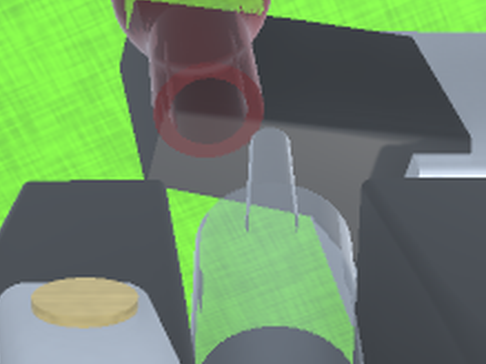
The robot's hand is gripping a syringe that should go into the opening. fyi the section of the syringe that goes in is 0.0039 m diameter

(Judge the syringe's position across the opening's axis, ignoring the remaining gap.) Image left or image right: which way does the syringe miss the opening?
Image right
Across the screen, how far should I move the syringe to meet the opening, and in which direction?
4.5 mm to the left
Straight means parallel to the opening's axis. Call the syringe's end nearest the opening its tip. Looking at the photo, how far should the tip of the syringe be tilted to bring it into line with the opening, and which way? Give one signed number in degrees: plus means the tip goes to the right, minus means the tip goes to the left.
-5.3°
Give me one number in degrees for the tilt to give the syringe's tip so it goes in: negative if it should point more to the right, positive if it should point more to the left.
+5.3°
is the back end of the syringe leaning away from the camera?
no
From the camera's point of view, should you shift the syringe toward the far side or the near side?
The far side
